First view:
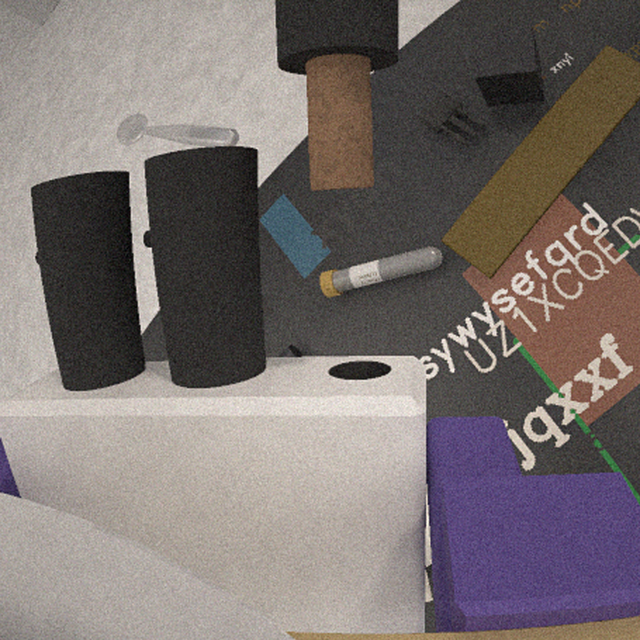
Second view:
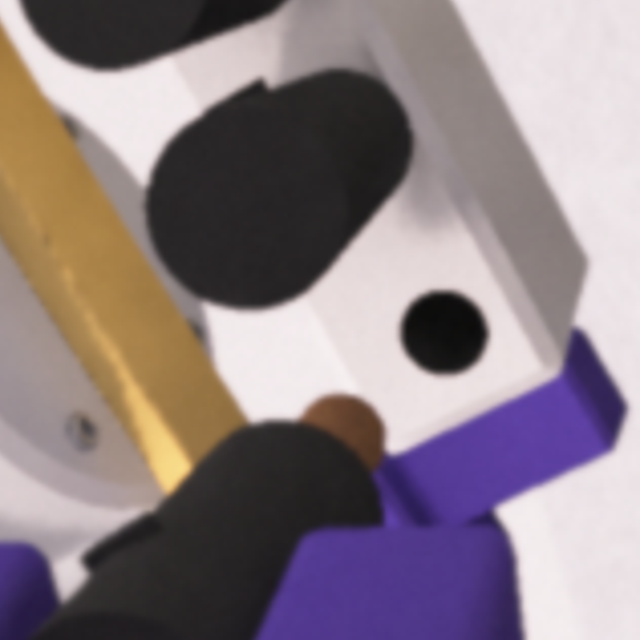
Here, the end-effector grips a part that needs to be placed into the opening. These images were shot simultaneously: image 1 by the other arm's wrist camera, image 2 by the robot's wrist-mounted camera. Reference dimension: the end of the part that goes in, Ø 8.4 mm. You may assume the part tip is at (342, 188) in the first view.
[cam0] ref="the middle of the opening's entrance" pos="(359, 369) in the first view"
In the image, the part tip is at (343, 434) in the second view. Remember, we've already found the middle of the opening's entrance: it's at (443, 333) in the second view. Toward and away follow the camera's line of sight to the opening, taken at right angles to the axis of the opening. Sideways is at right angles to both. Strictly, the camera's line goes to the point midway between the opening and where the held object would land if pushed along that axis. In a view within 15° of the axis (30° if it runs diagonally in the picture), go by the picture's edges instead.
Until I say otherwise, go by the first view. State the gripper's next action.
Shift the part 2 mm right and 5 mm farther from the camera. Then push it straight in.
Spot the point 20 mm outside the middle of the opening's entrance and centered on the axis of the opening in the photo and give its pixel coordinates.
(355, 238)
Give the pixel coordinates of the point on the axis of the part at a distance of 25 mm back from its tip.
(337, 14)
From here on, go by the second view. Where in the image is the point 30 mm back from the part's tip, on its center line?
(242, 578)
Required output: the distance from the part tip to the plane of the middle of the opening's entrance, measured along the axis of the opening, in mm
27 mm
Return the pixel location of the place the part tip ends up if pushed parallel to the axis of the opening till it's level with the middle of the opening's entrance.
(398, 347)
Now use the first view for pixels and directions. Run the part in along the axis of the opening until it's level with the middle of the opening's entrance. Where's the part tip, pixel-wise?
(349, 380)
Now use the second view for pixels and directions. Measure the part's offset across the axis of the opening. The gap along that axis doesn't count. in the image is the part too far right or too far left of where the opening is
too far left
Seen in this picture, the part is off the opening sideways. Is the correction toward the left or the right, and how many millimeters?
Toward the right, 3 mm
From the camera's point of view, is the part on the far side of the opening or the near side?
The far side
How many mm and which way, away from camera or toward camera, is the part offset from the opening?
4 mm away from the camera.
